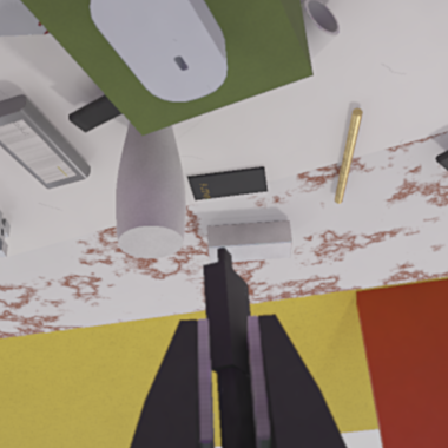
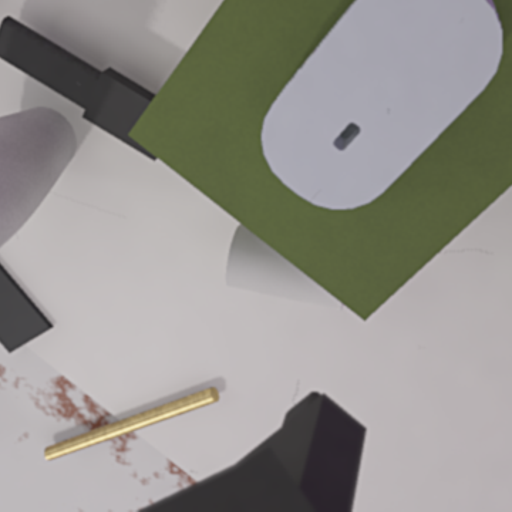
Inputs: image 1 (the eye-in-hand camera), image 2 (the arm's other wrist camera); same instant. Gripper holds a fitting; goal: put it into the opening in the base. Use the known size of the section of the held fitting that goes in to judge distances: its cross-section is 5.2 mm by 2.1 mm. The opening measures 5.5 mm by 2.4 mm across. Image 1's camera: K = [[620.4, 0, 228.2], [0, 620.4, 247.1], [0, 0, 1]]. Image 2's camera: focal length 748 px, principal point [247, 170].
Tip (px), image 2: [306, 407]
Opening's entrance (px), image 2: [346, 136]
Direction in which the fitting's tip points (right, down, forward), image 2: [0.26, -0.40, 0.88]
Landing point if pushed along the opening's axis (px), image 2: [367, 177]
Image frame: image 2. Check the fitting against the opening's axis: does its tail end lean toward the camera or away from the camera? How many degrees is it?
Away, 1°
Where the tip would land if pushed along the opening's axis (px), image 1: [211, 62]
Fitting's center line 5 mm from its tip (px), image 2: [296, 443]
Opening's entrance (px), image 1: [181, 63]
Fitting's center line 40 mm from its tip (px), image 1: [238, 436]
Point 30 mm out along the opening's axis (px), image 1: [184, 152]
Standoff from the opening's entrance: 58.1 mm
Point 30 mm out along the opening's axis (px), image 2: [317, 216]
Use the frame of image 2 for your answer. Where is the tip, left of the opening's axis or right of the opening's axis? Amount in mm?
Right, 5.3 mm
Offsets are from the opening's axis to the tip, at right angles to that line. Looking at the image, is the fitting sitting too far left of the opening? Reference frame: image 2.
No
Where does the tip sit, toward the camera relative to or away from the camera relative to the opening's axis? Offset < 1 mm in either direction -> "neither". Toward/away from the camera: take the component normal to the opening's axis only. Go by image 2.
Away
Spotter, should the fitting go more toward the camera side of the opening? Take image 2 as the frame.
Yes
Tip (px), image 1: [224, 252]
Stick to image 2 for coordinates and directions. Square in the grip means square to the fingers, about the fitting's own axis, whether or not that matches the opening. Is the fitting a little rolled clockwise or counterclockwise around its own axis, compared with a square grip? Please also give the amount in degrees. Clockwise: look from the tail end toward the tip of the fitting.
Counterclockwise, 20°
